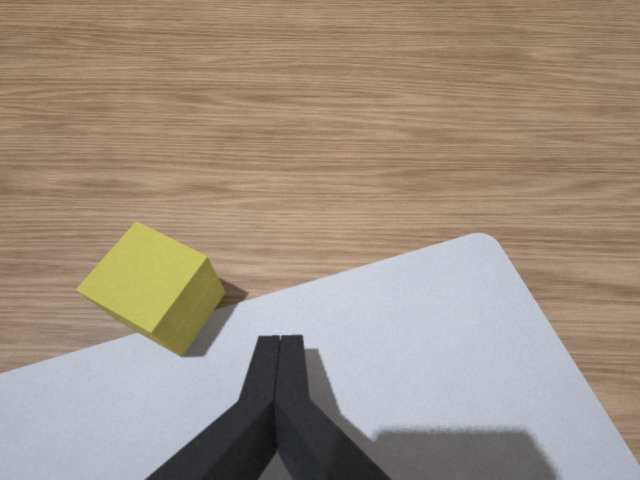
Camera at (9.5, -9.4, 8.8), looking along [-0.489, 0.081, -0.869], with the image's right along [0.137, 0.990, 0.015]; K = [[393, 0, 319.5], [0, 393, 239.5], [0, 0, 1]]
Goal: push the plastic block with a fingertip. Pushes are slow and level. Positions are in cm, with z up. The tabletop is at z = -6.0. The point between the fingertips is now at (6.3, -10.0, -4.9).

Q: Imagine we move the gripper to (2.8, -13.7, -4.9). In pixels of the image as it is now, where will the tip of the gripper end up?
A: (176, 279)

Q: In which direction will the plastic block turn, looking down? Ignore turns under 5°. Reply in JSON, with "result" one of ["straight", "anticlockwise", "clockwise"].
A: {"result": "anticlockwise"}
